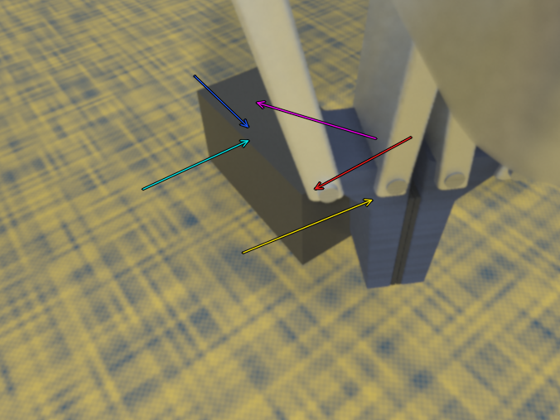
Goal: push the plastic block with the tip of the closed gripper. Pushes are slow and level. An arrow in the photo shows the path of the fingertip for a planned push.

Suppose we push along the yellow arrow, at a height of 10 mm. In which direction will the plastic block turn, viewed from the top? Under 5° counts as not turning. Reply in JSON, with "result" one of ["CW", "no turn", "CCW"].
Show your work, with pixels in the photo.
The push goes from (242, 252) to (371, 200).
In the photo, it goes mostly right.
The center of mass is at (282, 156). Projected to the push's height, it's at (283, 172).
The push's line passes below the center of mass.
Pushing right, below the center of mass, turns it counterclockwise.
Answer: {"result": "CCW"}
